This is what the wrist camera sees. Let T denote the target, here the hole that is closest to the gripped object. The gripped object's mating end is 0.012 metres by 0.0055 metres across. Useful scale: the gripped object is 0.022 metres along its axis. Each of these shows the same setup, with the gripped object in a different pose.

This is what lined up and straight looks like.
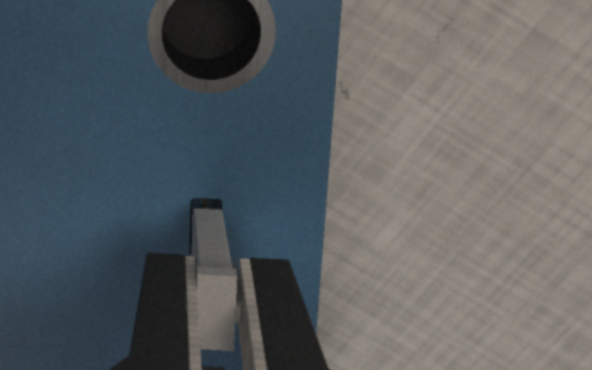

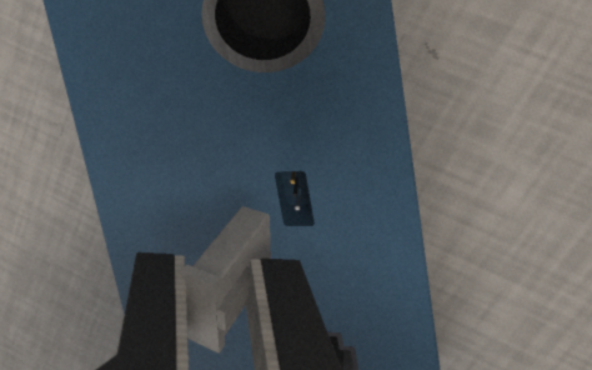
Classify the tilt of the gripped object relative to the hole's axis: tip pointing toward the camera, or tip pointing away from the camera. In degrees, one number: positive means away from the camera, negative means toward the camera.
-6
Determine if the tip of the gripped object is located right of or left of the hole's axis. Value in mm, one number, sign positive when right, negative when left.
-6

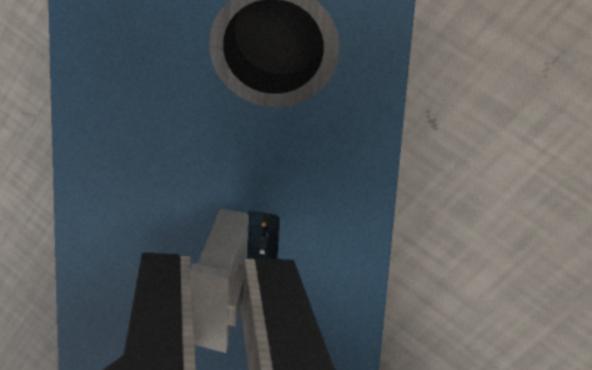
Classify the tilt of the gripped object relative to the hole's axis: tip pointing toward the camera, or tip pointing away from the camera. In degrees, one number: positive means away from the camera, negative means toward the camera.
-2
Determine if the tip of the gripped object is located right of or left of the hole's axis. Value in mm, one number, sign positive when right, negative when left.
-5

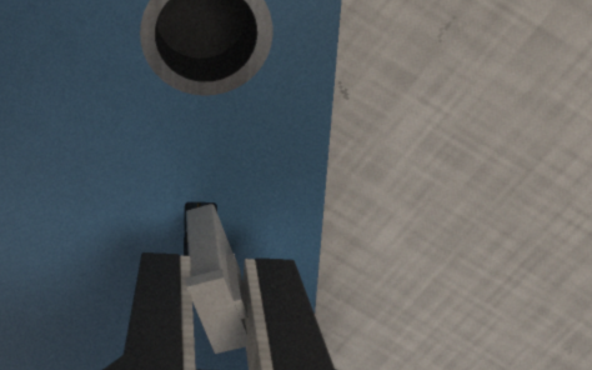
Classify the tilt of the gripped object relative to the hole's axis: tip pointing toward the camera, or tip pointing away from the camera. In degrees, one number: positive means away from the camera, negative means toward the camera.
-2
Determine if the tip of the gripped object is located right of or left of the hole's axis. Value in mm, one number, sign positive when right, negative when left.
2

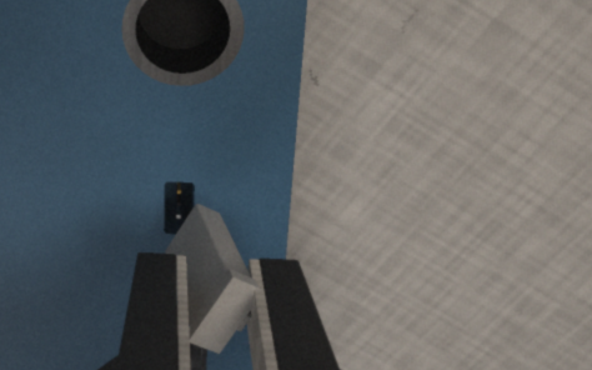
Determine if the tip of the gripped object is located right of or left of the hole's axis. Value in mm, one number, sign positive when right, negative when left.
2
